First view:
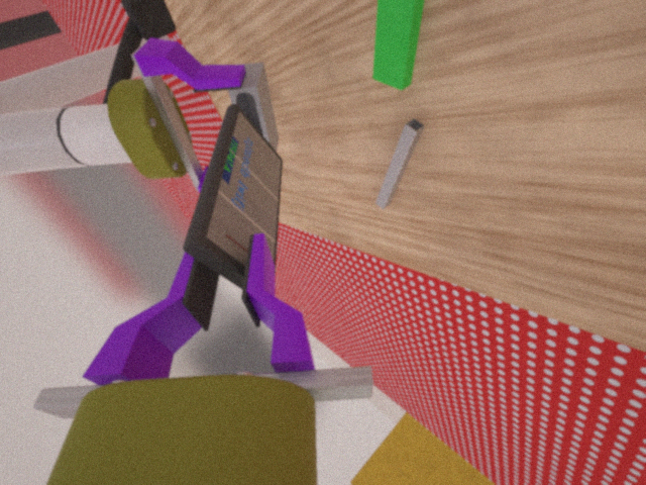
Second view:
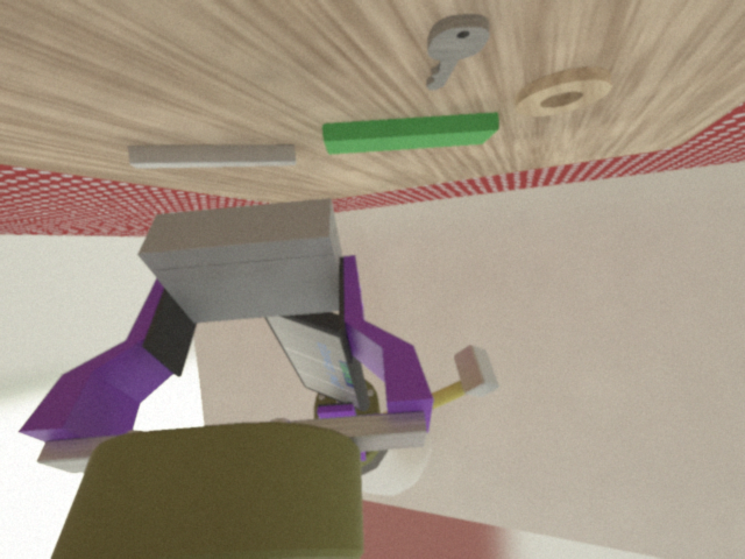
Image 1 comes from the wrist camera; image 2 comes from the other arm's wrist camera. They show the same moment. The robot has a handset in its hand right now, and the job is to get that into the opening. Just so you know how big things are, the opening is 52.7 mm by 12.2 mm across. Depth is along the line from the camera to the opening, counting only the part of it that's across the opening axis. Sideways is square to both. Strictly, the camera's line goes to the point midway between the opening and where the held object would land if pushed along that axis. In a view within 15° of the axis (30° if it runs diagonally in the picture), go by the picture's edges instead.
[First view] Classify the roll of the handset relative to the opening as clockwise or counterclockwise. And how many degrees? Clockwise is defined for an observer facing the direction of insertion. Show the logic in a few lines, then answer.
Across its tip, its midline runs from (230,105) to (279,163)
Matched to the opening, that would run from (247,100) to (264,167)
So it's rolled about 26° counterclockwise
Answer: counterclockwise, 26 degrees
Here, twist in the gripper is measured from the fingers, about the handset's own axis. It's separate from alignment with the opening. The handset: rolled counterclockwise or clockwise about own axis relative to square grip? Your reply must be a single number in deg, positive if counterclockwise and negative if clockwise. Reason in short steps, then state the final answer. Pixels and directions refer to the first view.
Across its tip, its midline runs from (230,105) to (279,163)
Square in the fingers, that would run from (247,100) to (264,167)
So it's rolled about 26° counterclockwise
Answer: 26
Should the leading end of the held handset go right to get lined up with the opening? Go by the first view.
no
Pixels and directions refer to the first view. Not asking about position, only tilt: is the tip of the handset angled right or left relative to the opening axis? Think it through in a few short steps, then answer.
Tip at (256,136)
50 mm back along its center line: (248,187)
If it were straight, that would be at (244,187)
The difference has a component of 3.4 px right
At about 1.93 px/mm, that's 3.4 / 1.93 = 1.8 mm
Its back end leans asin(1.8 / 50) = 2° that way, so its tip points left
Answer: left
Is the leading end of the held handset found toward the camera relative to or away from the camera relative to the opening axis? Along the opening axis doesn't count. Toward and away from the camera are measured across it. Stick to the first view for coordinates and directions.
toward
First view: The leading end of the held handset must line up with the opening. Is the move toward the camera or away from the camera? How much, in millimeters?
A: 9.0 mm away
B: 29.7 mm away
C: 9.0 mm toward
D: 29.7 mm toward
A
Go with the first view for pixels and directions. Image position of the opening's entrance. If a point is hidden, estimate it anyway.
(253,130)
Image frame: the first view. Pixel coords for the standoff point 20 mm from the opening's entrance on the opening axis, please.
(249,147)
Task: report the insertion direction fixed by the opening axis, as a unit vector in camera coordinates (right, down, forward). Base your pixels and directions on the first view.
[0.00, -0.76, 0.65]
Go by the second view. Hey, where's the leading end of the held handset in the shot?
(301,310)
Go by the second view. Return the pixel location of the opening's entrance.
(272,297)
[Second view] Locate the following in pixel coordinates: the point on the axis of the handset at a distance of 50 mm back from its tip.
(321,357)
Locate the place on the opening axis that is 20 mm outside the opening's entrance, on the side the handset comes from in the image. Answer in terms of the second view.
(285,324)
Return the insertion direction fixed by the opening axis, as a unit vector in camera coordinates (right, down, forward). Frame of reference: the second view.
[-0.07, -0.63, -0.78]
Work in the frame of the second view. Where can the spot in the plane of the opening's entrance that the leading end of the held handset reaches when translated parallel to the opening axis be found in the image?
(291,283)
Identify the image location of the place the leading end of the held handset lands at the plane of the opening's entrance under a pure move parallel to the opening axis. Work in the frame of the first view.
(260,121)
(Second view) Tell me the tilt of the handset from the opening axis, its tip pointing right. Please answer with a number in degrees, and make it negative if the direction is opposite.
-1
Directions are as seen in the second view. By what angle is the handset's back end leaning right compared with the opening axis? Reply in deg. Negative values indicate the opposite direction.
1
